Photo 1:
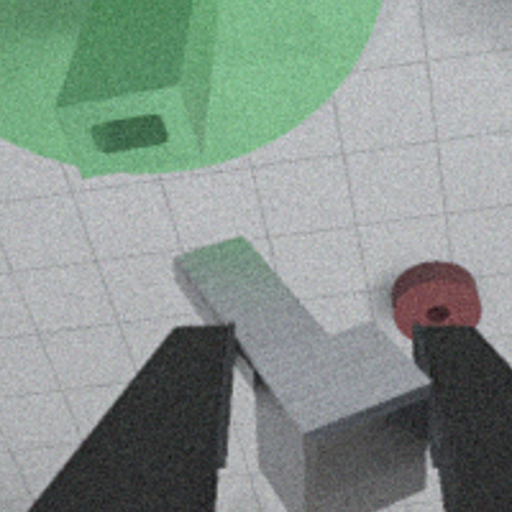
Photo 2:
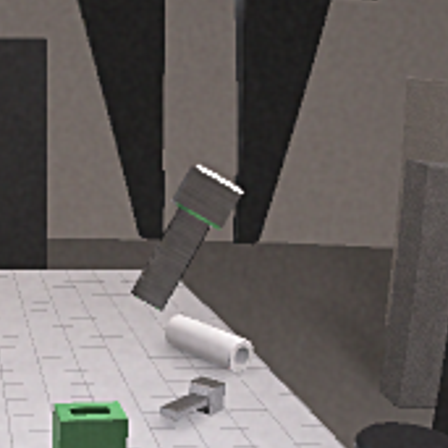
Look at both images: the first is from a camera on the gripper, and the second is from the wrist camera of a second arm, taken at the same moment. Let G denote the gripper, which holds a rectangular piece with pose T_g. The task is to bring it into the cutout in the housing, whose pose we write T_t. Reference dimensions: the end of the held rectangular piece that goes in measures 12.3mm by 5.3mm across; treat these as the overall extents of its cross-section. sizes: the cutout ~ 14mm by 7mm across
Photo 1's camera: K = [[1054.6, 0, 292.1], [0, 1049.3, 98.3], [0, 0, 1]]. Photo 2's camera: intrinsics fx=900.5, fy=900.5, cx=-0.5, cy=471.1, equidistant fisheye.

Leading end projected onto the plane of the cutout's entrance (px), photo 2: [140, 409]

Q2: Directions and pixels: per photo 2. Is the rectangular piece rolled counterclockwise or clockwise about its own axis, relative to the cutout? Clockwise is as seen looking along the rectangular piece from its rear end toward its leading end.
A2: Clockwise
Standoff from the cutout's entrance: 39.0 mm
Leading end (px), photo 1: [209, 258]
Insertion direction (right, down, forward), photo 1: [0.00, -0.54, 0.84]
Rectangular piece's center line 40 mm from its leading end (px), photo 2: [204, 199]

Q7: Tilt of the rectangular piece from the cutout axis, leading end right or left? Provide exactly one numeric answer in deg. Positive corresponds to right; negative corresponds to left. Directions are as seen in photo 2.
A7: -27.1

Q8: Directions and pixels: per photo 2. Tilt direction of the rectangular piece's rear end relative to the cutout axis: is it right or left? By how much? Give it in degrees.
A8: Right, 27.1 degrees
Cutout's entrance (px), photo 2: [90, 410]
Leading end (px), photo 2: [146, 301]
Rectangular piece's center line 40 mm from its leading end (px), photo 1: [336, 420]
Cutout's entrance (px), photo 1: [129, 135]
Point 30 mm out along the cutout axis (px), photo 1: [105, 237]

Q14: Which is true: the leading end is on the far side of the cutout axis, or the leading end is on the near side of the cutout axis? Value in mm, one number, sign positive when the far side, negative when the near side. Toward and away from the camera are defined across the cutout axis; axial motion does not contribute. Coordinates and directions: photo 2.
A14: +3.5

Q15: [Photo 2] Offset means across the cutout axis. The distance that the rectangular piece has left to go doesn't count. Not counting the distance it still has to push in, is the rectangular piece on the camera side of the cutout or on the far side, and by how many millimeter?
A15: On the far side, 3.5 mm.

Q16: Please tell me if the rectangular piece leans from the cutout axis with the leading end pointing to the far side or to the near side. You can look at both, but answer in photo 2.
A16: Near side

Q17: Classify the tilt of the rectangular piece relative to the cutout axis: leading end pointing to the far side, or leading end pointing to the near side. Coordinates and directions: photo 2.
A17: Near side

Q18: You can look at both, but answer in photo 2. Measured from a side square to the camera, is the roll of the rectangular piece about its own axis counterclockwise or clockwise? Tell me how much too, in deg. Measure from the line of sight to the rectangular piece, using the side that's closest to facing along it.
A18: Hard to tell from this view: somewhere between 4.0 degrees clockwise and 30.0 degrees counterclockwise. I'd look again from closer, or from another side.
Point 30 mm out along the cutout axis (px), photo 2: [92, 327]
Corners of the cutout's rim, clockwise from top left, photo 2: [68, 407], [108, 406], [111, 413], [72, 414]
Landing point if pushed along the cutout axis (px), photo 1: [223, 120]

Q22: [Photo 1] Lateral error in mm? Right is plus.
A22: 16.8 mm

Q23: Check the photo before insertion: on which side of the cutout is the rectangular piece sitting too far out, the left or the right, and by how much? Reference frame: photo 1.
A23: The right, 16.8 mm
